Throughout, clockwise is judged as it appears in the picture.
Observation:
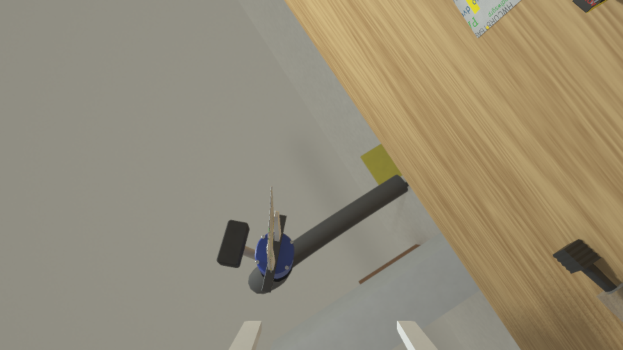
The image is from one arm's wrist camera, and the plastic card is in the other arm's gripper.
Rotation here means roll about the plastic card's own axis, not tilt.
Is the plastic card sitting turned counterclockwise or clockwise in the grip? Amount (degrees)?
counterclockwise, 9.5 degrees
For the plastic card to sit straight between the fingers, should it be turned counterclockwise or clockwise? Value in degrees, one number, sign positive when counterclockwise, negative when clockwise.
-9.5
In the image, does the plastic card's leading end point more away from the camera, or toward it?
toward
